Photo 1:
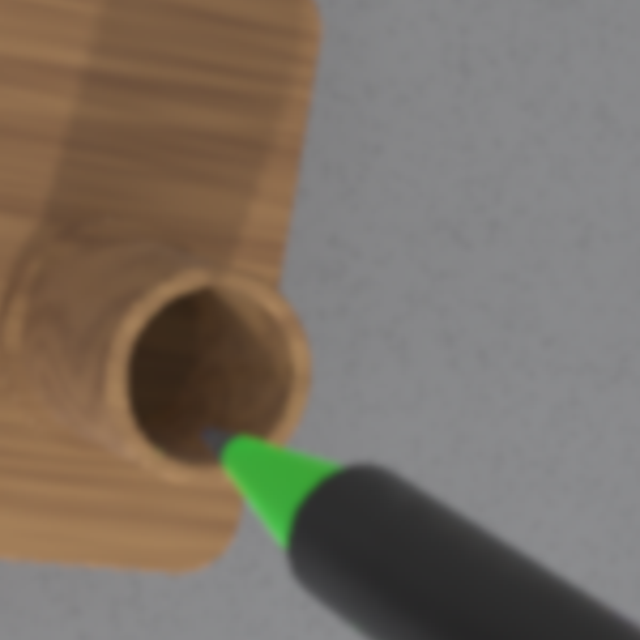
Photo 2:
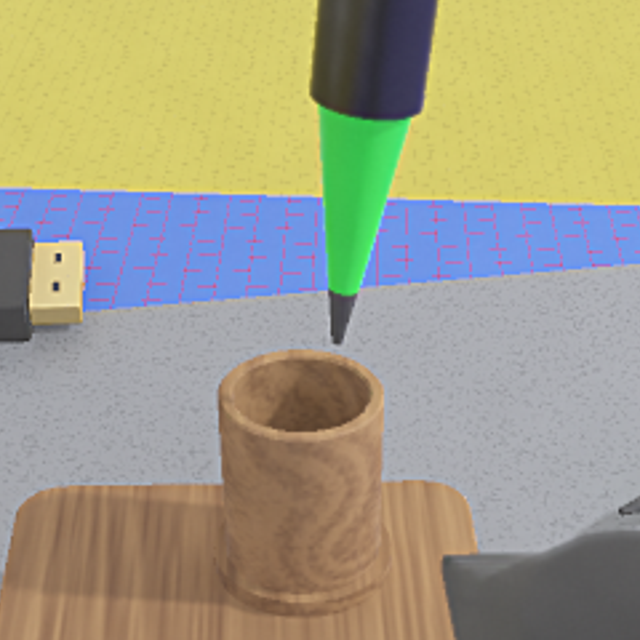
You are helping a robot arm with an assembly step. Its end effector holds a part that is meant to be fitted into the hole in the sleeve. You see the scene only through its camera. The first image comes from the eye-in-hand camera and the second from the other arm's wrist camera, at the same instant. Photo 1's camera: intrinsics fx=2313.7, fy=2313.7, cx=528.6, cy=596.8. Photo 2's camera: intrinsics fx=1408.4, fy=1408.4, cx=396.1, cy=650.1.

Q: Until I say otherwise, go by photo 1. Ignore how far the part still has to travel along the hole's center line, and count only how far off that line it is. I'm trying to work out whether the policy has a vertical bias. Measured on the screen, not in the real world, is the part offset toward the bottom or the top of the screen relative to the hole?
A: Bottom

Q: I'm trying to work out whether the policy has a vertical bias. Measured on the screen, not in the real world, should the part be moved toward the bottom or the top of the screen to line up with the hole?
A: Top

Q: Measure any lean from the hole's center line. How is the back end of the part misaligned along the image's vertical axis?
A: Tilted down

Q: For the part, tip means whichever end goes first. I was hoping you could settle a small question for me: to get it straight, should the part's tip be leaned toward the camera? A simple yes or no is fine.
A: No

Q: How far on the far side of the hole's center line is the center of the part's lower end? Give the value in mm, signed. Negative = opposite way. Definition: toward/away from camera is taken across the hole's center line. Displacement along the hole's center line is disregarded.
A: -3

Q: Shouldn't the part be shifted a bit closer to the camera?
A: No

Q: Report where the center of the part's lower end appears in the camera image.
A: (208, 434)

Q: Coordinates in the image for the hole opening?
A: (212, 377)

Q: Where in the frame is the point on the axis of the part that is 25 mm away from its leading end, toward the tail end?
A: (308, 503)

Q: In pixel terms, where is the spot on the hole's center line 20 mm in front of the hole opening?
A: (286, 406)

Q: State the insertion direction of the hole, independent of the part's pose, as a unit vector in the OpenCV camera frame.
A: [-0.51, -0.24, 0.83]

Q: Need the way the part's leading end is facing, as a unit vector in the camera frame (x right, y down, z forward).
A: [-0.52, -0.34, 0.79]

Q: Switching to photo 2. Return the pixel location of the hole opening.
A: (301, 391)

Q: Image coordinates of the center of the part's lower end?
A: (336, 342)

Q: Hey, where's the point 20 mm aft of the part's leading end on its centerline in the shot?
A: (352, 211)

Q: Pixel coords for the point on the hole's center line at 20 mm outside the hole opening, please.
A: (299, 271)

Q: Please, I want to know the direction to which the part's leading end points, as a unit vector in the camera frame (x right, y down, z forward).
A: [-0.13, 0.76, 0.64]

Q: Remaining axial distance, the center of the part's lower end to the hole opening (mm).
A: 11 mm

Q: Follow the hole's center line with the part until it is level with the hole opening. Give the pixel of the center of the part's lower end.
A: (336, 407)

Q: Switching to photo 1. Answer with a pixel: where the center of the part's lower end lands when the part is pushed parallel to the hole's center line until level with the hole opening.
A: (170, 417)

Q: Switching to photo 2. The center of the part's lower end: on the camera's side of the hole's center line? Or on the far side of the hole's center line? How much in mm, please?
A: 4 mm to the camera's side

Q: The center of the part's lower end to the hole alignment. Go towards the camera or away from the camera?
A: Away
